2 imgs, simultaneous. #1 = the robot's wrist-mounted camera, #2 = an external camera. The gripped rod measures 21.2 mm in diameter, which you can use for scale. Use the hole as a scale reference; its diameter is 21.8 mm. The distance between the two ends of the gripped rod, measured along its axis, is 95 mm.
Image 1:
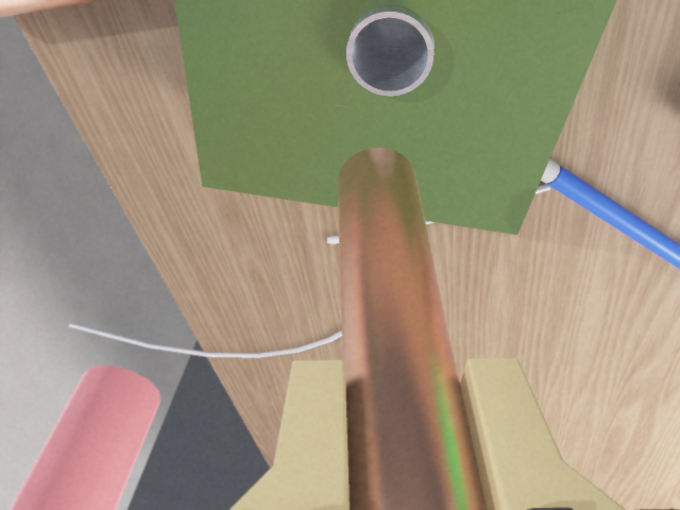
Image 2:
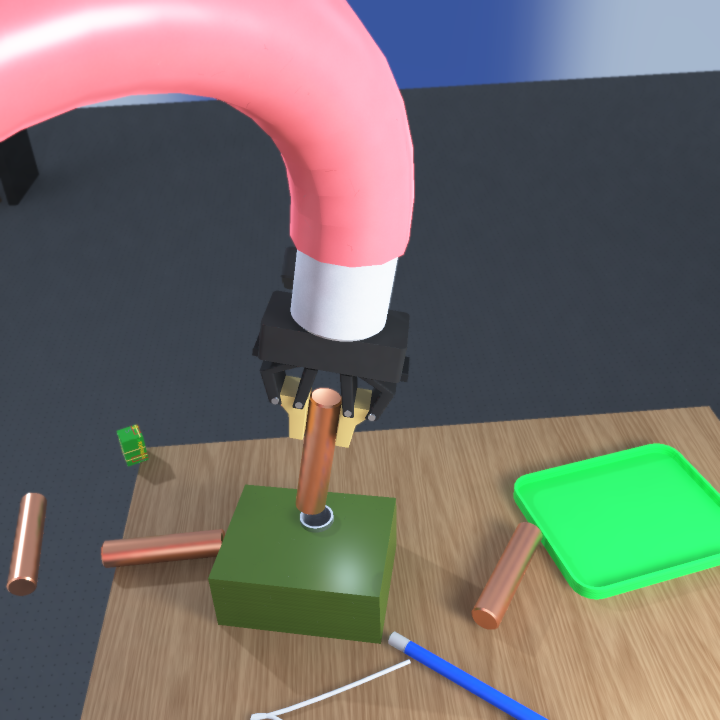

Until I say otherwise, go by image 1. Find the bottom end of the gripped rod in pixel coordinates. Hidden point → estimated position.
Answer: (376, 179)

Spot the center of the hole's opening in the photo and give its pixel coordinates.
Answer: (389, 56)

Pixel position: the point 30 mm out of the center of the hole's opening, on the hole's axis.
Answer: (378, 110)

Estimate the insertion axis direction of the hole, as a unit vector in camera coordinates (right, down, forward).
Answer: [0.15, -0.71, 0.69]

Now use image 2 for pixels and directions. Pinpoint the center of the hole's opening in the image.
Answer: (316, 515)

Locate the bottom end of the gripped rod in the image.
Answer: (310, 505)

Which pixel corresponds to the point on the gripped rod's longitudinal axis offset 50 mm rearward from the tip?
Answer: (318, 450)

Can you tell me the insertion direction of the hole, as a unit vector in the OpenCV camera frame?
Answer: [0.04, 0.82, 0.57]

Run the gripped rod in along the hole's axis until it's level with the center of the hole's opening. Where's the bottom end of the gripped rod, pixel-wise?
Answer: (313, 536)

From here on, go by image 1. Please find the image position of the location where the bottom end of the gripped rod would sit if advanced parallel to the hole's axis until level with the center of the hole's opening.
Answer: (386, 118)

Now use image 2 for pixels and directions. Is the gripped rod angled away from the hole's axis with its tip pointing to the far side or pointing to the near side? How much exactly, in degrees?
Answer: Near side, 1°

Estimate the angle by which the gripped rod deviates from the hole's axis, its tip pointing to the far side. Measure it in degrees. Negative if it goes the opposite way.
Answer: -1

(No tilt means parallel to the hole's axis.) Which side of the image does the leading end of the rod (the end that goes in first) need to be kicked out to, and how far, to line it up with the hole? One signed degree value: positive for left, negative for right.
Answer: -10°

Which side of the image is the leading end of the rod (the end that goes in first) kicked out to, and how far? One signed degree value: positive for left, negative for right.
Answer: 10°

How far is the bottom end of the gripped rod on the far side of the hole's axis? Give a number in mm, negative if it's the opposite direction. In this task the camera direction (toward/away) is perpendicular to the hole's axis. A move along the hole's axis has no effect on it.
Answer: -19.7

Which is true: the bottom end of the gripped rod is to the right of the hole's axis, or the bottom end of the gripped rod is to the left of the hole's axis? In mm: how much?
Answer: Left, 3.7 mm

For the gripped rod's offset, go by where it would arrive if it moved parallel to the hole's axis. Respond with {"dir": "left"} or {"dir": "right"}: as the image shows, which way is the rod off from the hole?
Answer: {"dir": "left"}
